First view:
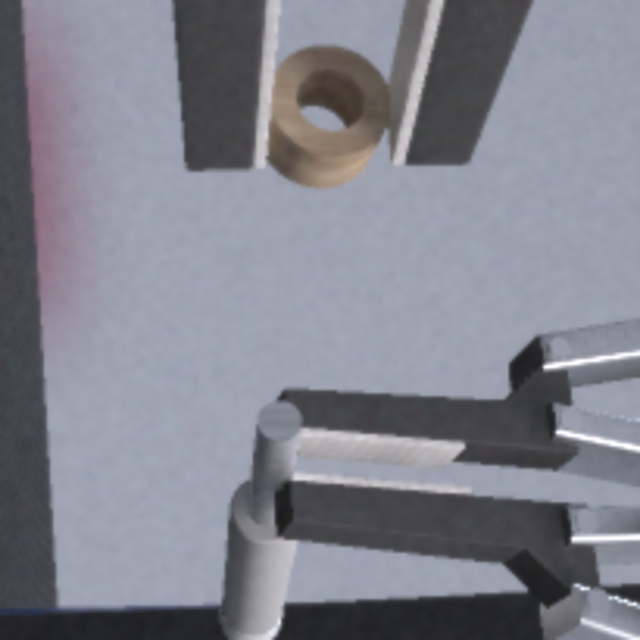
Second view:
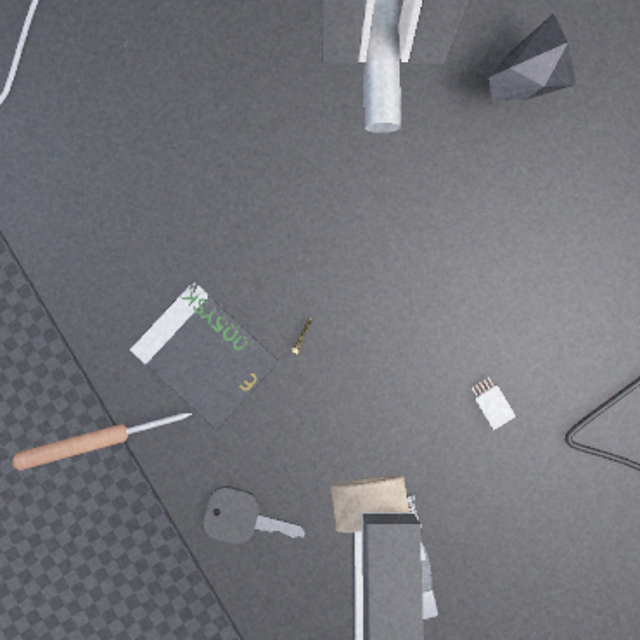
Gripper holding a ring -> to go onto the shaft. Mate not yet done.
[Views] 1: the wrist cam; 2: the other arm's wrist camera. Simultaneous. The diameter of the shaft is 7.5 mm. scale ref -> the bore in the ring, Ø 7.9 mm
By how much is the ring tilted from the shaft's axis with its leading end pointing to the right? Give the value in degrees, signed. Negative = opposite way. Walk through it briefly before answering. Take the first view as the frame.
Leading end at [315, 135]
10 mm back along its center line: [334, 91]
If it were straight, that would be at [323, 80]
The difference has a component of 12.5 px to the right
At about 8.86 px/mm, that's 12.5 / 8.86 = 1.4 mm
Its tail end leans asin(1.4 / 10) = 8° that way, so its leading end points to the left
So: -8
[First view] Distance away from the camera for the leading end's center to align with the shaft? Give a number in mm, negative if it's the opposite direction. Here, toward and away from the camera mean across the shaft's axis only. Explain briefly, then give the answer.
The first view: leading end at [315, 135], shaft at [279, 420]
The second view: leading end at [366, 480], shaft at [382, 127]
Let g be the gap along the axis, d the offset away from the first view's camera, and s the offset to the right in the first view
s ≈ -0.8 mm
In the first view it looks 34.5 mm out along the axis: 0.43 g + 0.9 d = 34.5
In the second view it looks 68.1 mm out along the axis: 0.96 g - 0.08 d - 0.26 s = 68.1
Solving: g = 71.1 mm, d = 4.4 mm
So: -4.4
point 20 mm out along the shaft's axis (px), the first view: [287, 365]
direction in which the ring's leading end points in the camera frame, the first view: [-0.11, 0.26, 0.96]
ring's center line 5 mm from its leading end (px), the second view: [370, 507]
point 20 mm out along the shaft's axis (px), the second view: [384, 222]
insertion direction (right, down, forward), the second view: [0.00, -0.99, 0.15]
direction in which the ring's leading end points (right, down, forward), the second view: [-0.14, -0.95, 0.26]
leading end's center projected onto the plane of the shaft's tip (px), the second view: [361, 127]
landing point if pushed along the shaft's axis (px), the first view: [278, 397]
